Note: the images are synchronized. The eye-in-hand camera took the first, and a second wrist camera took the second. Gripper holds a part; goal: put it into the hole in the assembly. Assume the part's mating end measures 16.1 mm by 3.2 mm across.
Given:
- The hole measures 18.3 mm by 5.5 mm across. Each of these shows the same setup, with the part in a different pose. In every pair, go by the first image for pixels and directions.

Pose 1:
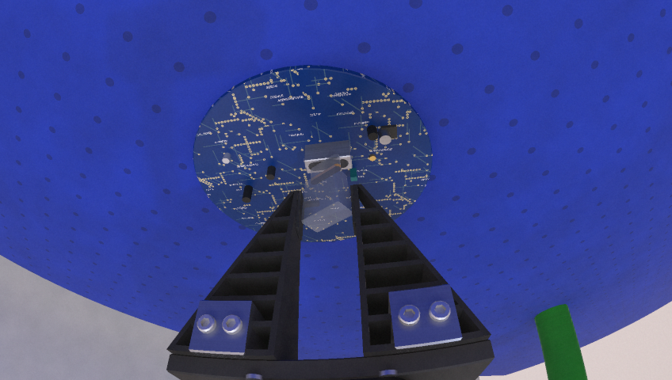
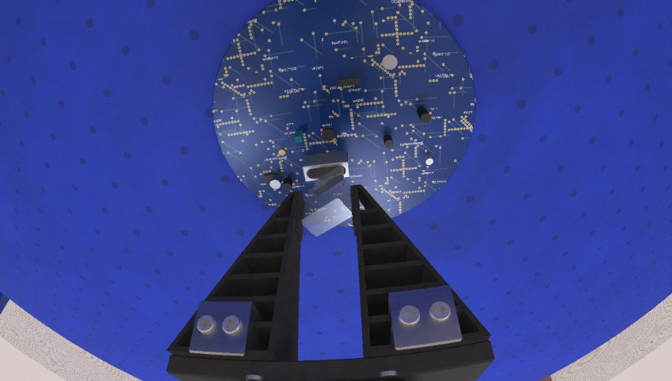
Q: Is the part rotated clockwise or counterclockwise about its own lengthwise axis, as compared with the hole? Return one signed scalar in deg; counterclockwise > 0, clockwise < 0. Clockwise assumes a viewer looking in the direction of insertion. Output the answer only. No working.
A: 31
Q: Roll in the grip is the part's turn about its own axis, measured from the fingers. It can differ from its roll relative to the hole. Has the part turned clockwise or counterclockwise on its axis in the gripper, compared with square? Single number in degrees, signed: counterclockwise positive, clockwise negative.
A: 31
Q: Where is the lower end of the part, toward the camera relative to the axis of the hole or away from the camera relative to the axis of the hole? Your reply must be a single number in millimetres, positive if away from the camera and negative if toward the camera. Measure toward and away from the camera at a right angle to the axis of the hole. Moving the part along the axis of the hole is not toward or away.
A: -1.6
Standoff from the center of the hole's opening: 0.3 mm

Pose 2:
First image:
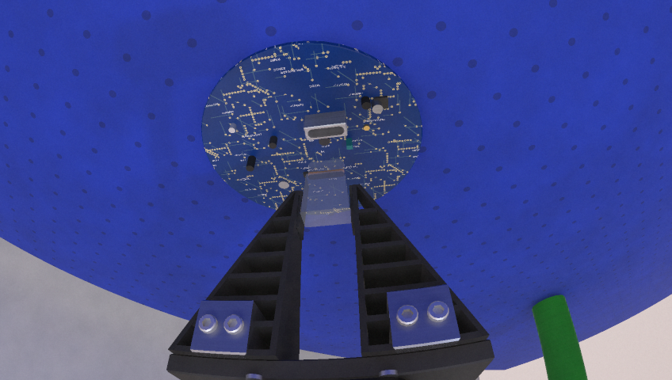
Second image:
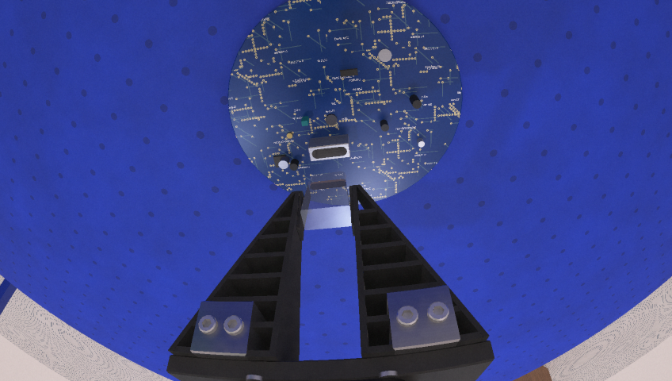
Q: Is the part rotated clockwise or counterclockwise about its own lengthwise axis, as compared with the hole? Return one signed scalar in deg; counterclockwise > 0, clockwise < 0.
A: 0
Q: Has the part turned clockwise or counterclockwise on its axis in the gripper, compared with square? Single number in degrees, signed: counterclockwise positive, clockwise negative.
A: 0
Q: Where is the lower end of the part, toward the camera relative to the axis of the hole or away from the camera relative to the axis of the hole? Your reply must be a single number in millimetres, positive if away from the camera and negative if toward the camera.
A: 0.0
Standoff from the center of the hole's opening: 22.0 mm

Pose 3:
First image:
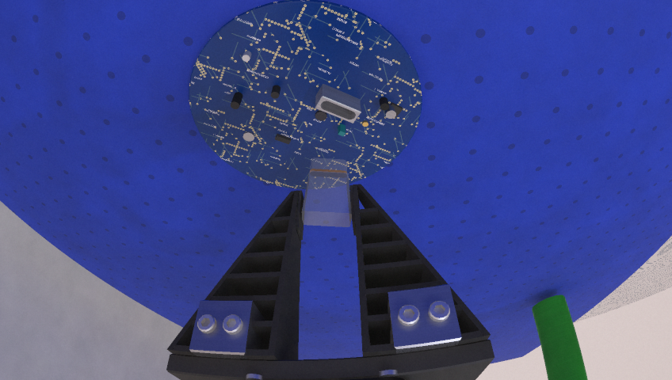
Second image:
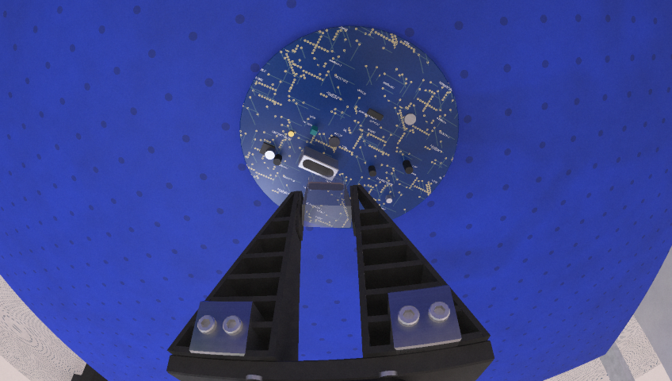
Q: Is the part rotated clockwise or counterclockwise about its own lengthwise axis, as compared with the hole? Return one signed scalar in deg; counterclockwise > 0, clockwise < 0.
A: 23
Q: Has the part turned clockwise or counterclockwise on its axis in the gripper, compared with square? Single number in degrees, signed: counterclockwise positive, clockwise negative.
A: -11
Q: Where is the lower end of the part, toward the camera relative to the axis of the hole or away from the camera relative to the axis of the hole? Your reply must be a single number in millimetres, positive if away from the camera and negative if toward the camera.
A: 8.9
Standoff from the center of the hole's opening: 25.3 mm

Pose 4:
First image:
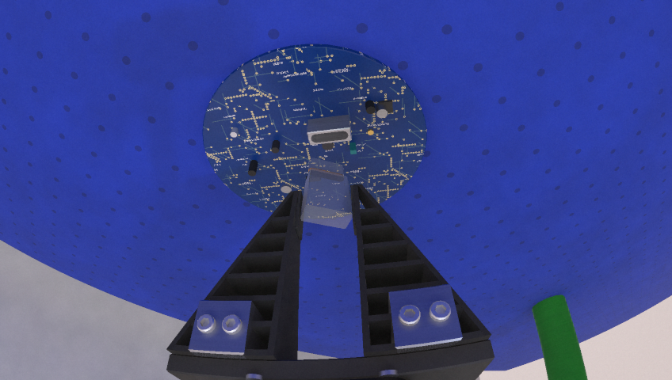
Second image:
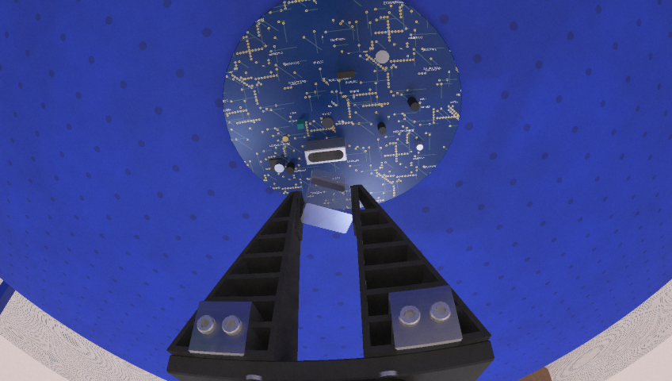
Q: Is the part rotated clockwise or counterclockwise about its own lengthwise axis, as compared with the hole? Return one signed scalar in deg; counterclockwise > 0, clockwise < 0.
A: -26
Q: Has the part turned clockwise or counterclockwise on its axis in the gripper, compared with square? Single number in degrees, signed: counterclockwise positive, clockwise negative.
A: -26
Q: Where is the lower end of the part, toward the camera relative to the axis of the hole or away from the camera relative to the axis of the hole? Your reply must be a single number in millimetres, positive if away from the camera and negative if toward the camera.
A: 0.3
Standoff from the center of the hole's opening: 18.3 mm

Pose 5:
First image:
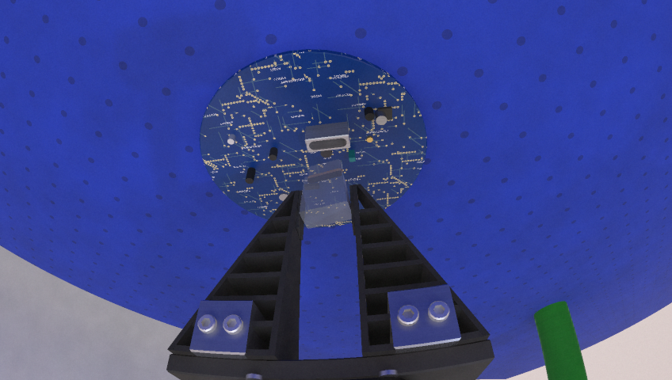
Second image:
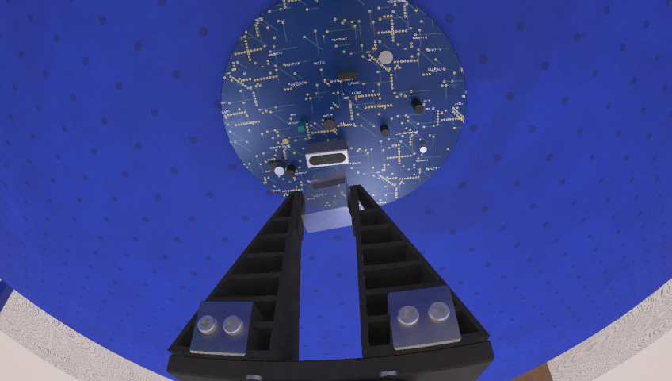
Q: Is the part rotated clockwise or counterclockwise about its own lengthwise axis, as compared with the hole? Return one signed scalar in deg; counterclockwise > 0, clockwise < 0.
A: 9
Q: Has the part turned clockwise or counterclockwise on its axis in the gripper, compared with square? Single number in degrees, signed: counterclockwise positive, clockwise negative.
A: 9
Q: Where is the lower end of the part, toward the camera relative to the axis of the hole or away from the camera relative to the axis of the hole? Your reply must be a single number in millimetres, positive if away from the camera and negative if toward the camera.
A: 1.2
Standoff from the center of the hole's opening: 13.7 mm
